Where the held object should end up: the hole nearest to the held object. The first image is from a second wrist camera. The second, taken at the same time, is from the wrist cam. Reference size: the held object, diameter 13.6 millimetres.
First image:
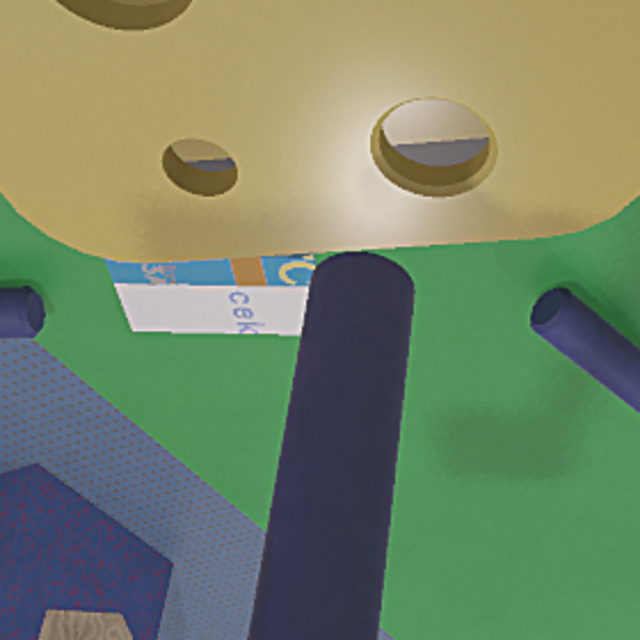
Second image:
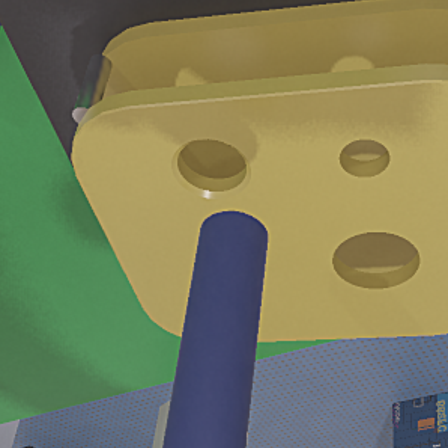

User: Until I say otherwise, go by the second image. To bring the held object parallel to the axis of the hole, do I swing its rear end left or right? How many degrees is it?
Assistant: 0.0°

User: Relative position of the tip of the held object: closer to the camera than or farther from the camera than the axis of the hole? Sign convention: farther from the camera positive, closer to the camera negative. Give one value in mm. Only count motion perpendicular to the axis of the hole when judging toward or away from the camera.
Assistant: -5.4

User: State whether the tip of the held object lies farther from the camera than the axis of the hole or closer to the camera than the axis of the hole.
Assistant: closer

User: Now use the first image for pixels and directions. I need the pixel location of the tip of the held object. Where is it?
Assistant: [364, 279]

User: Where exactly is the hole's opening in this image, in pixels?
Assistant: [433, 149]

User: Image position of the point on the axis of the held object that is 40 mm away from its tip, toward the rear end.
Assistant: [326, 545]

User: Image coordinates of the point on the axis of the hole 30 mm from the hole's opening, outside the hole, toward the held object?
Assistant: [416, 316]

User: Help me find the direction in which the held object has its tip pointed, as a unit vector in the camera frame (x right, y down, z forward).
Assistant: [0.06, -0.82, 0.57]

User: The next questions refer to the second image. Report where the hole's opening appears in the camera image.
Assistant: [211, 170]

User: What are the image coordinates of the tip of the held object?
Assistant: [235, 229]

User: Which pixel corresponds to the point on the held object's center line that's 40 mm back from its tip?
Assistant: [210, 403]

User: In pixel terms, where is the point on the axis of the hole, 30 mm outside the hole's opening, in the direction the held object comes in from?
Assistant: [192, 277]

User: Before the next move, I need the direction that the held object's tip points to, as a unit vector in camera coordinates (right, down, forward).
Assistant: [0.06, -0.82, 0.57]

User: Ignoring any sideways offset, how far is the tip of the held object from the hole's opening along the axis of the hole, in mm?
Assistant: 20.5 mm

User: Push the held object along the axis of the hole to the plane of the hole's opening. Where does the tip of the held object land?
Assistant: [245, 157]

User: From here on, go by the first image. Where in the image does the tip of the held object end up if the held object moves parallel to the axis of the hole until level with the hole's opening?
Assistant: [379, 170]

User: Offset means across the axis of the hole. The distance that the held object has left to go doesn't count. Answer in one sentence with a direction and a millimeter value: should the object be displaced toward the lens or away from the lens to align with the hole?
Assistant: It should be displaced 5.1 mm toward the lens.

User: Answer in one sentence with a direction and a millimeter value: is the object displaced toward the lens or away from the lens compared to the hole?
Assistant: It is displaced 5.1 mm away from the lens.
